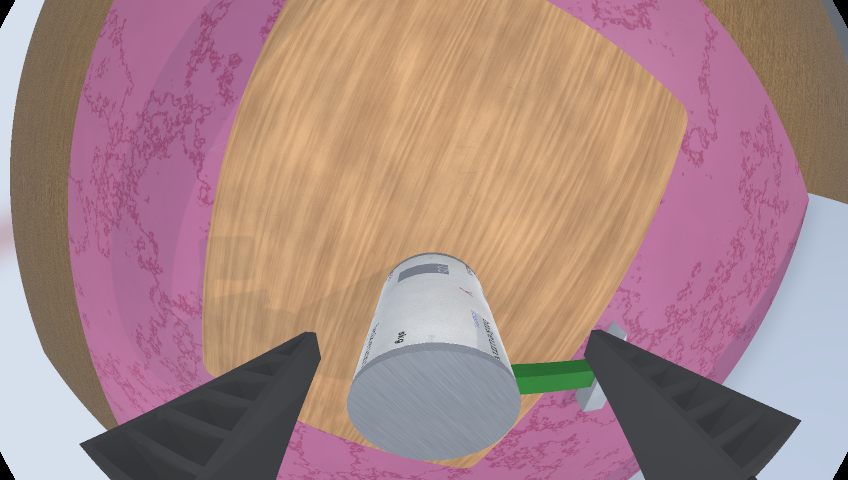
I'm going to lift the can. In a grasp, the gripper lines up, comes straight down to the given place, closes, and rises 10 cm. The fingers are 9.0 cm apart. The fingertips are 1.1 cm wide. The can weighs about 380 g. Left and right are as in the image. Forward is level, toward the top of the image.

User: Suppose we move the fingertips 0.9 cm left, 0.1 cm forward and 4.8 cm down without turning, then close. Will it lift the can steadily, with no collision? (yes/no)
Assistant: no
